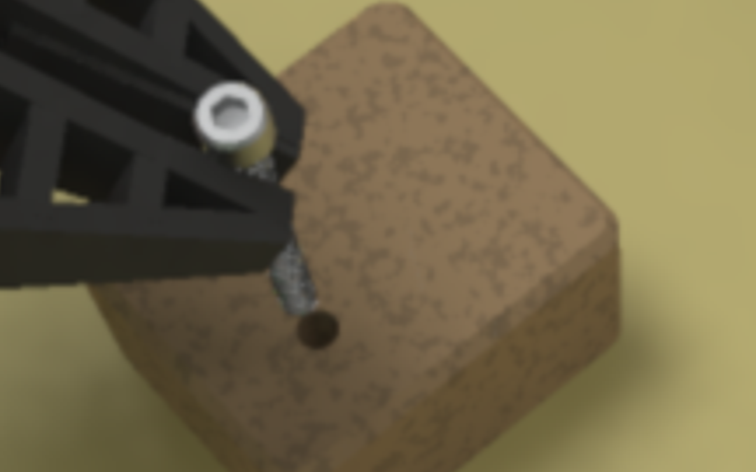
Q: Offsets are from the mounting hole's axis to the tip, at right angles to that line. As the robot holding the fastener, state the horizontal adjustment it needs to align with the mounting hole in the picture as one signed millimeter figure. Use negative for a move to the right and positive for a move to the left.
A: -1.1 mm
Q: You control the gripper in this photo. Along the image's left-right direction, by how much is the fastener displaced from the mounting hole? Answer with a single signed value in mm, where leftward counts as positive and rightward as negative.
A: +1.1 mm
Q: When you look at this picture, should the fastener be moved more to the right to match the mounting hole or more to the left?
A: right
